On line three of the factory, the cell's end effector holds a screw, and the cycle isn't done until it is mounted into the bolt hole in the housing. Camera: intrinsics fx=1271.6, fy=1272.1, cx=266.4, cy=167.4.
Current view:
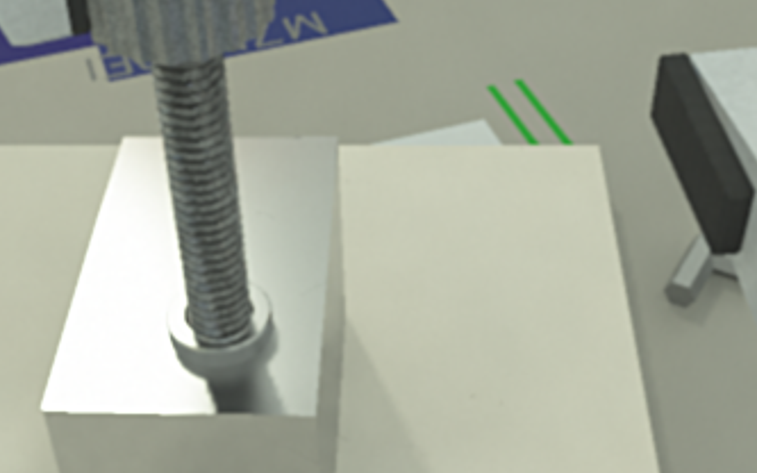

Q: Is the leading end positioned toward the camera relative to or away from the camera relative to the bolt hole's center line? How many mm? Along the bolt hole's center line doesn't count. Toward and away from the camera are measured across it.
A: Toward, 2.6 mm
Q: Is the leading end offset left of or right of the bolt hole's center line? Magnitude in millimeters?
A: Right, 0.2 mm
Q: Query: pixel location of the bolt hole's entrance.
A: (218, 311)
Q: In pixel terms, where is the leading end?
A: (221, 322)
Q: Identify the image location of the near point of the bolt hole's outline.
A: (221, 337)
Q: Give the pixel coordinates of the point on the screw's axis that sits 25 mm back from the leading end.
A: (204, 197)
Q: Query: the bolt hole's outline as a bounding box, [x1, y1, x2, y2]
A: [182, 287, 254, 337]
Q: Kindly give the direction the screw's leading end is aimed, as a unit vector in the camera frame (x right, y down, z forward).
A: [0.07, 0.79, 0.61]
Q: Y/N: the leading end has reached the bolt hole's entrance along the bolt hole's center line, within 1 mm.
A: Yes
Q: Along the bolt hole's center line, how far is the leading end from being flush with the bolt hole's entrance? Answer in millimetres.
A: 0.2 mm
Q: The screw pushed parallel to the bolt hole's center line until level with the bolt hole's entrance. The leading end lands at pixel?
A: (221, 323)
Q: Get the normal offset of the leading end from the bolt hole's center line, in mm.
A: 2.6 mm
